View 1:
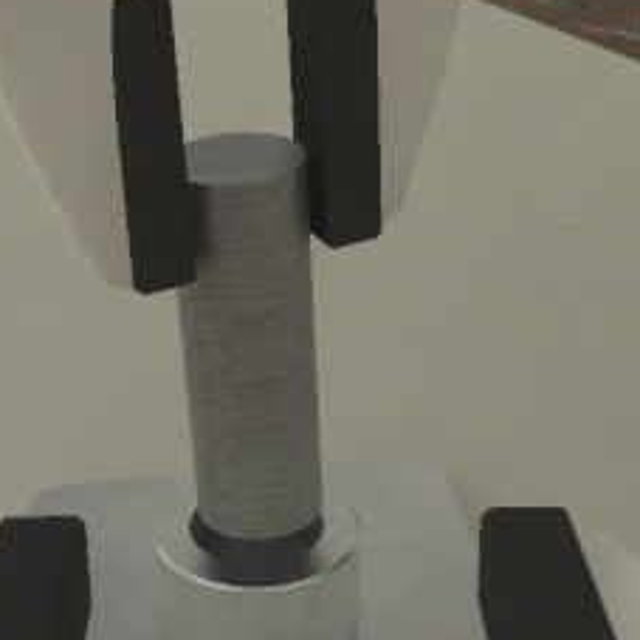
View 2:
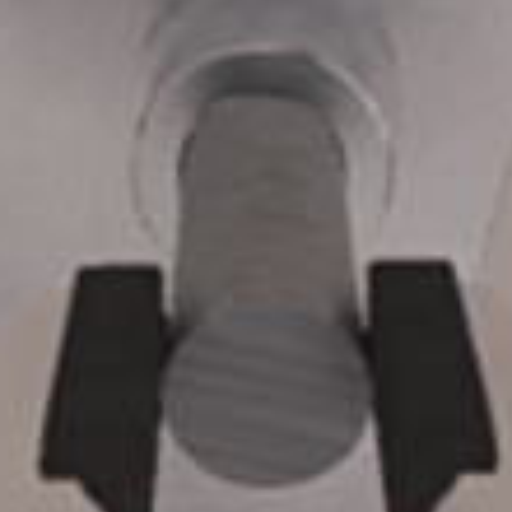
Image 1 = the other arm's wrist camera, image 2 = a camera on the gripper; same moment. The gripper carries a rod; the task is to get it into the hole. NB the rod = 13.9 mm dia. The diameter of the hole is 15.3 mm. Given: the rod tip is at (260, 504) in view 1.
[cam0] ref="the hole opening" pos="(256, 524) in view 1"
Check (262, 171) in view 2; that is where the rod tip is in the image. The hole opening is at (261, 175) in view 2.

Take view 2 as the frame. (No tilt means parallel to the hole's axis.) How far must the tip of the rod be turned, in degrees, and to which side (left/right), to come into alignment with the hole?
2 degrees, right

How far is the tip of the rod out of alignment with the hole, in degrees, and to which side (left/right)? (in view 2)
2 degrees, left

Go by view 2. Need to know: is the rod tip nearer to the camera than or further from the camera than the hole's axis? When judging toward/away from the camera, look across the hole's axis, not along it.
nearer

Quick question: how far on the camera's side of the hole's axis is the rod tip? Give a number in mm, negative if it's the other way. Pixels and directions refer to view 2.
2

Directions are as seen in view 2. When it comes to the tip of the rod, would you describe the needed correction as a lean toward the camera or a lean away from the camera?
Away
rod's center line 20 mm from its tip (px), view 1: (248, 341)
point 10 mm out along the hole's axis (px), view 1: (255, 450)
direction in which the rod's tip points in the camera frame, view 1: [0.06, 0.82, 0.57]
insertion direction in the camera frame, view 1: [0.02, 0.79, 0.61]
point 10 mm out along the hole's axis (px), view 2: (259, 213)
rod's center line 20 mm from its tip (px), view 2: (264, 270)
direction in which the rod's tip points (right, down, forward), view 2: [0.00, -0.46, 0.89]
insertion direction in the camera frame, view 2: [0.03, -0.40, 0.92]
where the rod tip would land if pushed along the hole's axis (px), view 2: (263, 157)
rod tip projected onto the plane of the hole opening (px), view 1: (261, 532)
